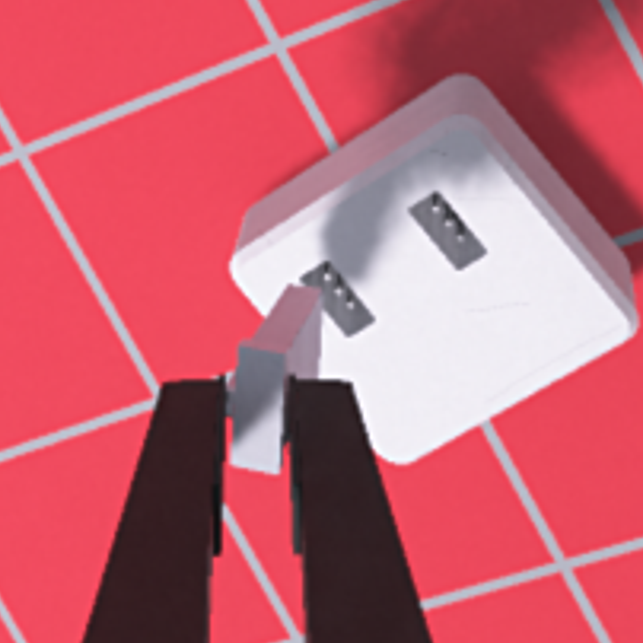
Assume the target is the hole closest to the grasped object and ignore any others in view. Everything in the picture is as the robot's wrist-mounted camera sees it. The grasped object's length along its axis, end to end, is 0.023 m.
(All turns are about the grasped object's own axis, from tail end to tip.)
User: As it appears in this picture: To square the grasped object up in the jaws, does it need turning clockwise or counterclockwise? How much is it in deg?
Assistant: 4° counterclockwise
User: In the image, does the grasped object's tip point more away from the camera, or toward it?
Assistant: Away
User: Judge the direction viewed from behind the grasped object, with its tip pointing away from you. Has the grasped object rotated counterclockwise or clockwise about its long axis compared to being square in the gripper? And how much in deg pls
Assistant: 4° clockwise
